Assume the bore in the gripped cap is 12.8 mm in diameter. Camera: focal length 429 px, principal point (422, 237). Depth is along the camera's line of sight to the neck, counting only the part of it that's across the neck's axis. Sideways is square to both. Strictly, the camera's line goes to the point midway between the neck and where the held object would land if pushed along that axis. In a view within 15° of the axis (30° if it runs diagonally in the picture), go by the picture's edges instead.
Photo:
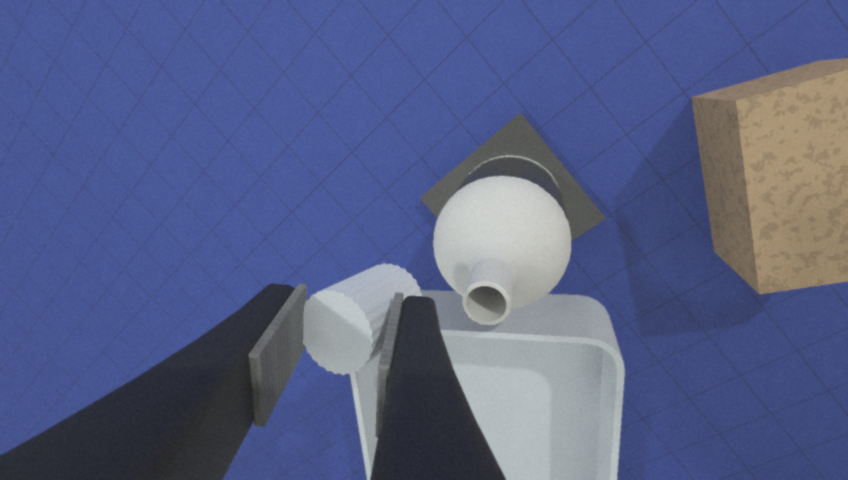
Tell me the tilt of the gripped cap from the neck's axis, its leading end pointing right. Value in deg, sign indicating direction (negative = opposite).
12
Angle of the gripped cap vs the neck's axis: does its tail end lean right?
No
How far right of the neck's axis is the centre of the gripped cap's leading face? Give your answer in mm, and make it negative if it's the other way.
-21
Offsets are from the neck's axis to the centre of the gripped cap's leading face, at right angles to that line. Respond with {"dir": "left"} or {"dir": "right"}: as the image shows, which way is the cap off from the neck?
{"dir": "left"}
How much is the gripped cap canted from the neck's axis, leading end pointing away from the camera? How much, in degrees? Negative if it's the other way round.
4
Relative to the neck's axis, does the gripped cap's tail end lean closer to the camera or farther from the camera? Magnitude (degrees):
Closer, 4°
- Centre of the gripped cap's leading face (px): (390, 298)
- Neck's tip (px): (486, 304)
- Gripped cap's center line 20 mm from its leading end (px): (342, 328)
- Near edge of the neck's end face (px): (496, 284)
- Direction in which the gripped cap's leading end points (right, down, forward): [0.40, -0.17, 0.90]
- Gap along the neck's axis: 3 mm
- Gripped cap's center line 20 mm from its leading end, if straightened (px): (358, 344)
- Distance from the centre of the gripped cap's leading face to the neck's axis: 22 mm
